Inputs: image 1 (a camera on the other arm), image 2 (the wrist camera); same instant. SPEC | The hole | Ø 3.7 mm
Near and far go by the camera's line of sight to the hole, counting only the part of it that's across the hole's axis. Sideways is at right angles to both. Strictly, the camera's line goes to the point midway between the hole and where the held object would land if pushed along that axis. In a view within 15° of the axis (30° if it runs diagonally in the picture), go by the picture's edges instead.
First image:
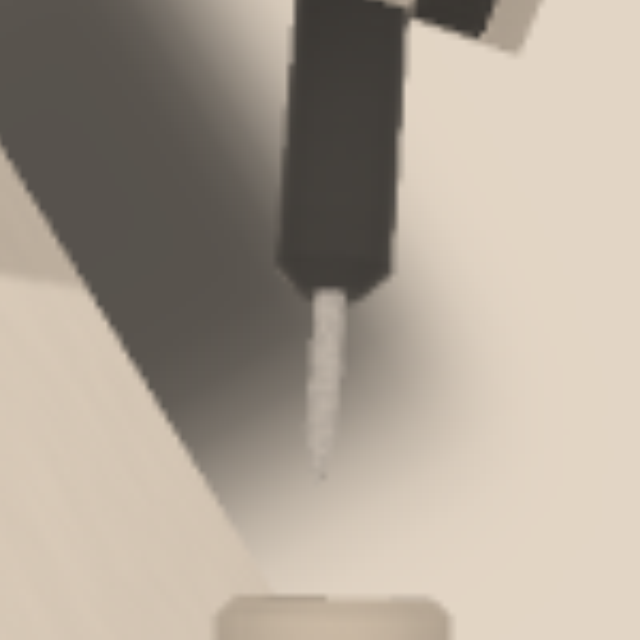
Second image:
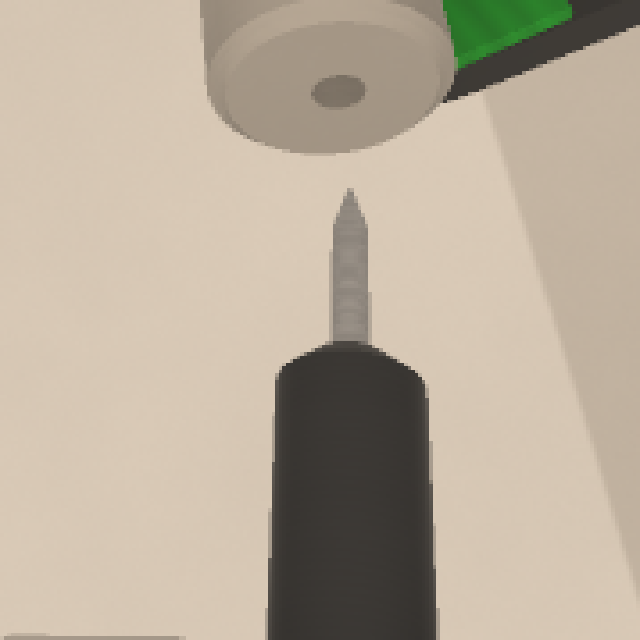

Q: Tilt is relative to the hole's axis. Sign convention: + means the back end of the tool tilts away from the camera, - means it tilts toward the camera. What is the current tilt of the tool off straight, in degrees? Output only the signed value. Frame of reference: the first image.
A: +6.2
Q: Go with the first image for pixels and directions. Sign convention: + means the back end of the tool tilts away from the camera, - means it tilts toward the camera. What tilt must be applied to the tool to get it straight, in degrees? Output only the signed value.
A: -6.2
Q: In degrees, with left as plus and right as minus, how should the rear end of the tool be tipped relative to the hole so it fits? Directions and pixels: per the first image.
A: +2.9°
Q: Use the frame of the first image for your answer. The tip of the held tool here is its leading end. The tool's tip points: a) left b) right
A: a
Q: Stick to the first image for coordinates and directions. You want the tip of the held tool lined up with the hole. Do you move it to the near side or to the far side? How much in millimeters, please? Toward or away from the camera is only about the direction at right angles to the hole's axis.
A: 0.4 mm to the near side
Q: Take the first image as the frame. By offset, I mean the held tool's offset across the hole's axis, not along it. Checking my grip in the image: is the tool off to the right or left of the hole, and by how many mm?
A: Left, 1.3 mm
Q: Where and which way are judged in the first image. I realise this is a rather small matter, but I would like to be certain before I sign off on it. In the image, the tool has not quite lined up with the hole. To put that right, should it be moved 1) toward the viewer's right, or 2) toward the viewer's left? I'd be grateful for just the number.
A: 1
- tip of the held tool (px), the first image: (316, 485)
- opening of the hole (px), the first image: (332, 597)
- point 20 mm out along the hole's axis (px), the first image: (338, 323)
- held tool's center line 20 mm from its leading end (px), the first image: (336, 222)
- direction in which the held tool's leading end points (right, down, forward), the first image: [-0.08, 0.98, -0.15]
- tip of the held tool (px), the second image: (349, 190)
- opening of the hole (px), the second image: (338, 92)
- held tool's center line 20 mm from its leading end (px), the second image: (350, 440)
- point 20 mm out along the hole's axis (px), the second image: (375, 322)
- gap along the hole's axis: 8.1 mm
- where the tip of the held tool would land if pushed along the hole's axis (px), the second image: (336, 104)
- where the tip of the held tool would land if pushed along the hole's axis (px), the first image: (314, 597)
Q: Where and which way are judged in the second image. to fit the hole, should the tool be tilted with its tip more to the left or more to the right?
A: left
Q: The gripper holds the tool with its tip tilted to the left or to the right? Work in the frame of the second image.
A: The tip is tilted to the right.
